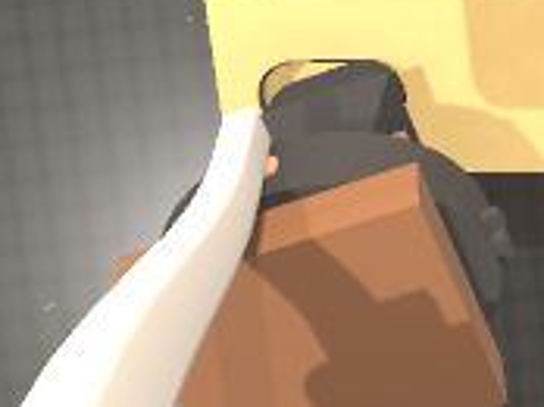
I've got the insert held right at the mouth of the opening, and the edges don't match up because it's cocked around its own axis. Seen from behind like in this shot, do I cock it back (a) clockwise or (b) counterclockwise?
a

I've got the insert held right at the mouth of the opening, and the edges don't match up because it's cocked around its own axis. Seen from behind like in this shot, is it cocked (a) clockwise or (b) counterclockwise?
b

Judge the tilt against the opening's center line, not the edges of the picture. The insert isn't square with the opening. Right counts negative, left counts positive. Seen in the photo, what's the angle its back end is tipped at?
-3°

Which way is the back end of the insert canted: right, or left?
It's canted right.

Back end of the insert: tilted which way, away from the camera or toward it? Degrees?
Away from the camera, 2°

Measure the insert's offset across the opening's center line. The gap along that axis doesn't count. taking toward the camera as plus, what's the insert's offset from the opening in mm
+1.8 mm

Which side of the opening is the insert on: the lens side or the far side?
the lens side
